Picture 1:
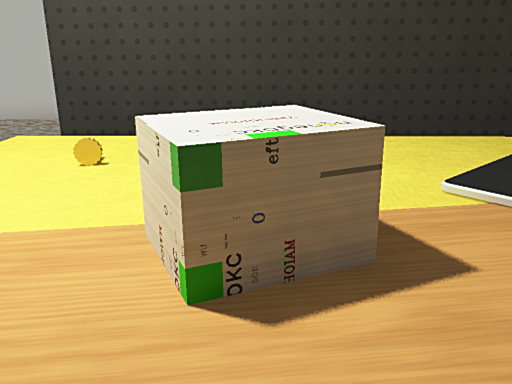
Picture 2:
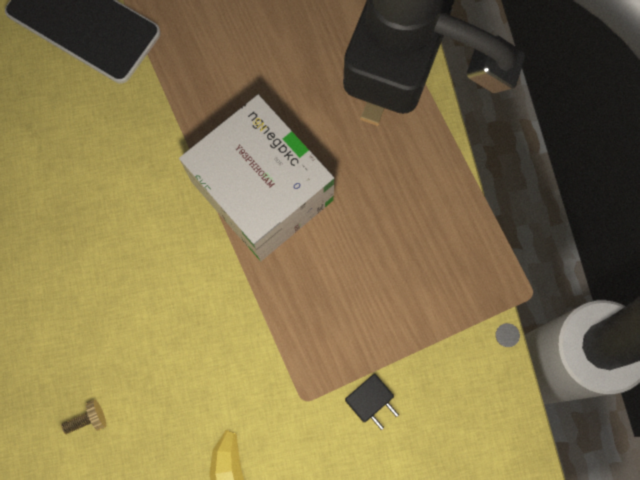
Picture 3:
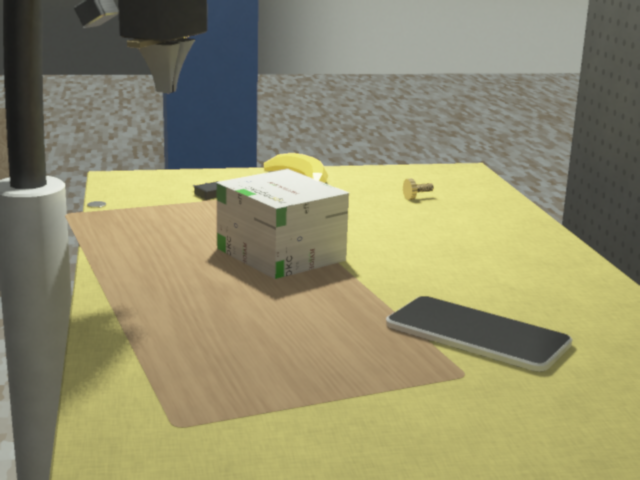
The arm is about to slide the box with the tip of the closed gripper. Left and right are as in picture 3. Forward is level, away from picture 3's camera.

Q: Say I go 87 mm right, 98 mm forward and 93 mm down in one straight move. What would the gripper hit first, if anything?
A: Nothing
